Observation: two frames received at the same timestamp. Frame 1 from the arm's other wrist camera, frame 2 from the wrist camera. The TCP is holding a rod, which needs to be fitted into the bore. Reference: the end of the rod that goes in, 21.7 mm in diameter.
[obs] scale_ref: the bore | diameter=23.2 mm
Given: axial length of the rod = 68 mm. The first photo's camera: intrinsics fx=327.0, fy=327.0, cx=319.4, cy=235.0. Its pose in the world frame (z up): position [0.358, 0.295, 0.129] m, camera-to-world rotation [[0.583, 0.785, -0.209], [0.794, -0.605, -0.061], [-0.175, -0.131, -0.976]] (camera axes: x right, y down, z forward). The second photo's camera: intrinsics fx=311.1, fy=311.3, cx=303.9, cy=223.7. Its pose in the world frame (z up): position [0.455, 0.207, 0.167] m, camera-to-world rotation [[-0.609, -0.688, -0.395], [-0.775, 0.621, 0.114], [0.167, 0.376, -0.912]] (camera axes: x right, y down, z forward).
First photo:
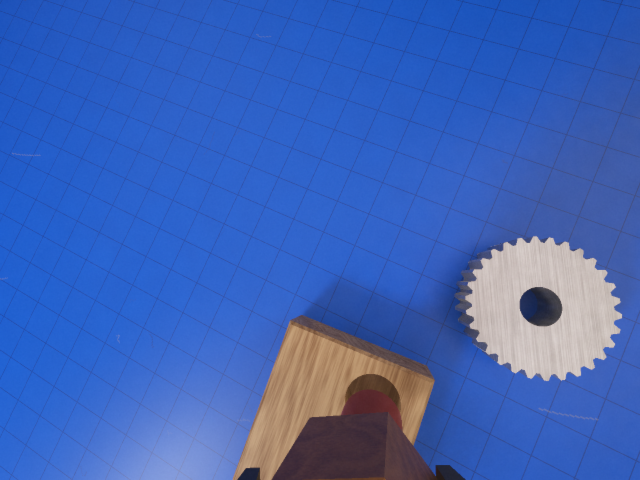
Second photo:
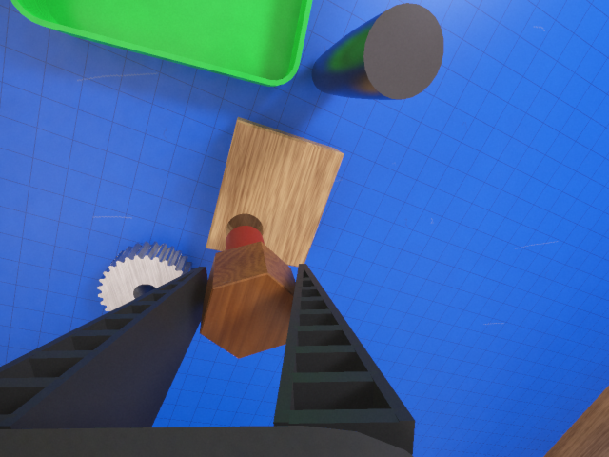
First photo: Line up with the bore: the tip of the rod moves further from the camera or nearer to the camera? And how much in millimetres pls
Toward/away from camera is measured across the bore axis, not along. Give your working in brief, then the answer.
The first photo: tip at (371, 420), bore at (372, 402)
The second photo: tip at (244, 242), bore at (244, 230)
Let g be the gap along the axis, d the offset away from the first photo's camera, and s the offset to the right in the first photo
s ≈ -0.1 mm
In the first photo it looks 5.9 mm out along the axis: 0.33 g + 0.94 d = 5.9
In the second photo it looks 7.0 mm out along the axis: 0.4 g - 0.92 d + 0.04 s = 7.0
Solving: g = 17.7 mm, d = 0.1 mm
So: Nearer, 0.1 mm

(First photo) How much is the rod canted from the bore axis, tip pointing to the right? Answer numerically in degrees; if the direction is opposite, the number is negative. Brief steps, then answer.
Tip at (371, 420)
30 mm back along its center line: (363, 466)
If it were straight, that would be at (369, 466)
The difference has a component of 5.6 px to the left
At about 3.71 px/mm, that's 5.6 / 3.71 = 1.5 mm
Its rear end leans asin(1.5 / 30) = 3° that way, so its tip points to the right
So: 3
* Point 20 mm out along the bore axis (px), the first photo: (371, 423)
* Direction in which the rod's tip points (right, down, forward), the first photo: [0.22, 0.12, 0.97]
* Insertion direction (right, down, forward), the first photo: [0.17, 0.13, 0.98]
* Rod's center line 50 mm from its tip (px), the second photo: (249, 291)
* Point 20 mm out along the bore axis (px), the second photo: (244, 244)
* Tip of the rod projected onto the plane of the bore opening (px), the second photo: (244, 230)
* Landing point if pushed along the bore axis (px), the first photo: (372, 402)
